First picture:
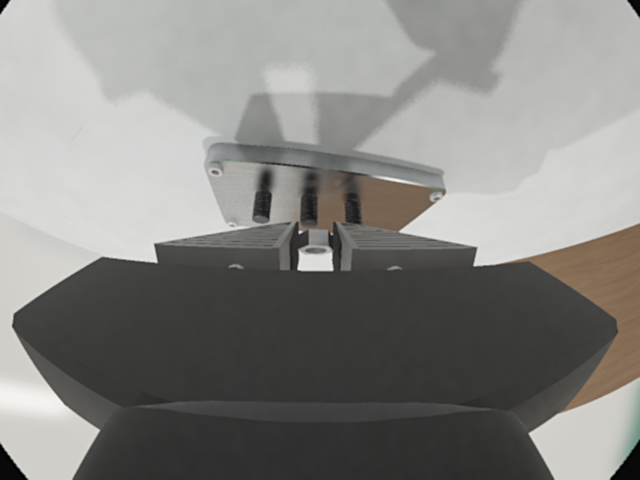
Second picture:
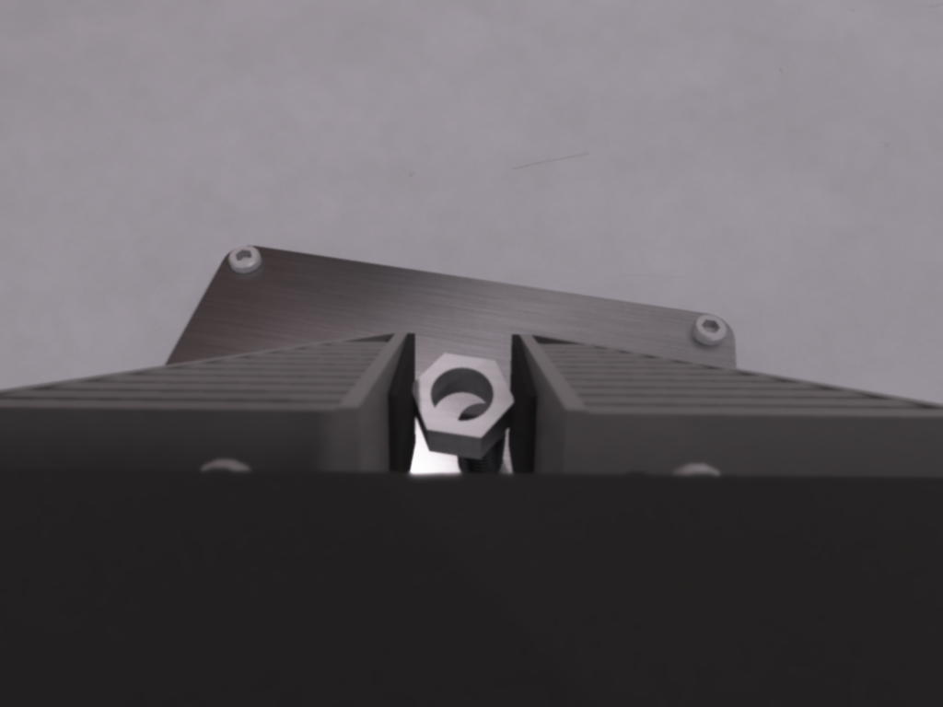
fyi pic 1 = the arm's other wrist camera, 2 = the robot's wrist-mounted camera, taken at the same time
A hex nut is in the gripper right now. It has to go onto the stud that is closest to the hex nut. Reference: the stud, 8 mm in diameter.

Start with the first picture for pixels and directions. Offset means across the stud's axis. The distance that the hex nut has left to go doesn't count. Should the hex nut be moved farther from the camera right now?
Yes

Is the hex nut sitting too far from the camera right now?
No

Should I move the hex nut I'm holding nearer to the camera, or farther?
I should move it farther.

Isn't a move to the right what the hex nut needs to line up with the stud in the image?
No

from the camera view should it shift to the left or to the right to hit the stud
to the left
